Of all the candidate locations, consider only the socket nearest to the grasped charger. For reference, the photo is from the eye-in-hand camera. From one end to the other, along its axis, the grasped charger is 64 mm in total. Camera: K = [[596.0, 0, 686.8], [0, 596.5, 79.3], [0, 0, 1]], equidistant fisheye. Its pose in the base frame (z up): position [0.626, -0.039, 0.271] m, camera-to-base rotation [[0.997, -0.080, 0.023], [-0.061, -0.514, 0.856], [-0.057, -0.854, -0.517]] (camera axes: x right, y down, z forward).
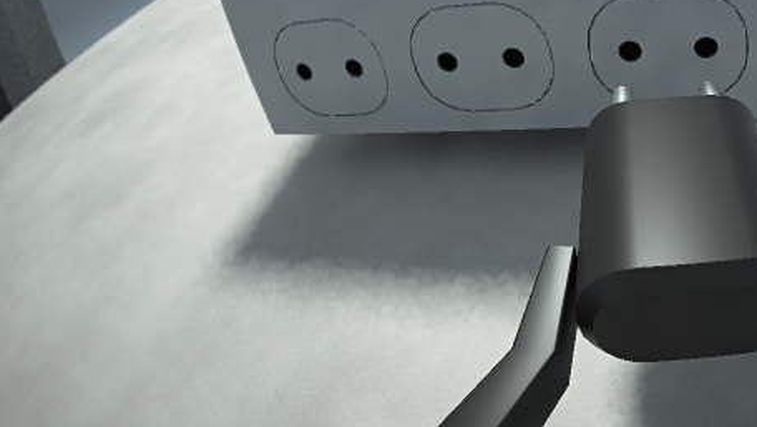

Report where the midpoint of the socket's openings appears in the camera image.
(667, 49)

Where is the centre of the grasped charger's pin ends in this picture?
(665, 91)

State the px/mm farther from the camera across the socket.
3.5

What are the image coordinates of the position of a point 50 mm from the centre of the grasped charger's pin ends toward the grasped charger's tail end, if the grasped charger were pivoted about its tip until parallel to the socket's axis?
(656, 264)

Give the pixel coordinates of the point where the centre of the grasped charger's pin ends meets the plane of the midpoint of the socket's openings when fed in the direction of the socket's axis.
(668, 49)

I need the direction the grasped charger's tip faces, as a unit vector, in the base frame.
[-0.04, 1.00, -0.03]

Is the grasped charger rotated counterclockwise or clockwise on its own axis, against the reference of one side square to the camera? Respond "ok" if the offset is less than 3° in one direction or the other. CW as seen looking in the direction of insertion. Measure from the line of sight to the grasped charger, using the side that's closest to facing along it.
clockwise

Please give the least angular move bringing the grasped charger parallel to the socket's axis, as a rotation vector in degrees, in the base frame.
[2, 0, -6]

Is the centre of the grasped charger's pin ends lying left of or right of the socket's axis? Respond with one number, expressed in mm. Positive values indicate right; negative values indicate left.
0.1

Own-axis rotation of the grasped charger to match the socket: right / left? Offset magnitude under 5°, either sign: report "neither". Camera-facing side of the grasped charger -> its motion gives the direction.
neither

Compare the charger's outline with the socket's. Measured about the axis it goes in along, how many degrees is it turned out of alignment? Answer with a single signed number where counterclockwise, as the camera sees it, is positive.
-3 degrees

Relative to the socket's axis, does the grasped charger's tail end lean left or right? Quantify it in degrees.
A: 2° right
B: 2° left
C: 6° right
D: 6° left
C

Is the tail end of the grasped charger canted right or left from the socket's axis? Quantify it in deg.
right, 6°

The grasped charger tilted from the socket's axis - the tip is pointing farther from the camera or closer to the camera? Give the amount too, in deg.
farther, 3°

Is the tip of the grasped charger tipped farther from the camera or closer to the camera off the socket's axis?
farther

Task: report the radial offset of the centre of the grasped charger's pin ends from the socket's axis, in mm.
0.1 mm
